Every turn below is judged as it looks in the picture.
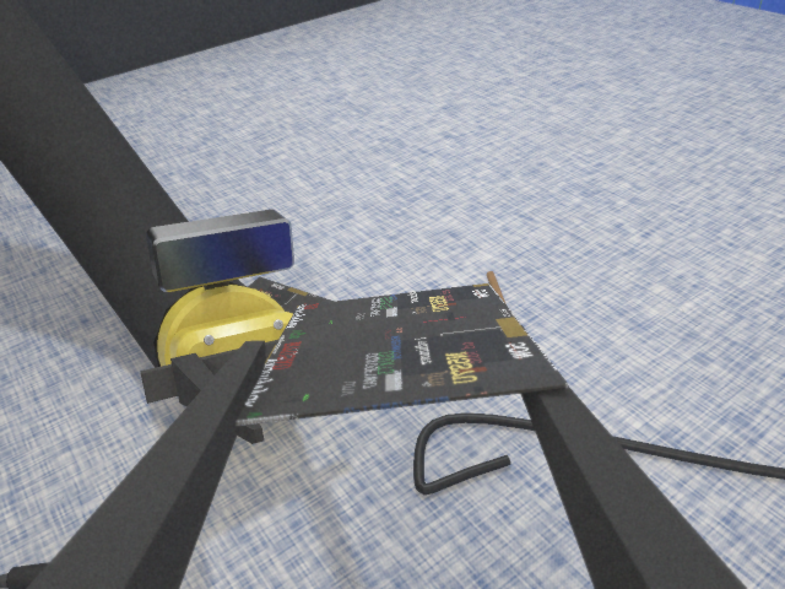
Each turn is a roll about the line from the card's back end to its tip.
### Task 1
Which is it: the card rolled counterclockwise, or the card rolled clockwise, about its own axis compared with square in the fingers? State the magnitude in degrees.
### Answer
counterclockwise, 7°

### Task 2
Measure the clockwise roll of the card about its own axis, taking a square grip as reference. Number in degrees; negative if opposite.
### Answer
-7
